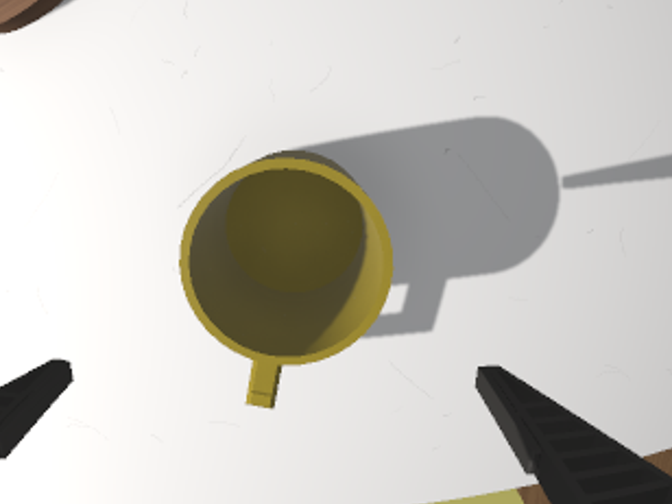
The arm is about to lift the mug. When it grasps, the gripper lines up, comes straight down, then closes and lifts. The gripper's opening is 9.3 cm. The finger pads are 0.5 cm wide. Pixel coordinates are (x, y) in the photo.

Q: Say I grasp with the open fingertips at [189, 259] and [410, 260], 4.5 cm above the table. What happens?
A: It's held firmly, and lifts cleanly.
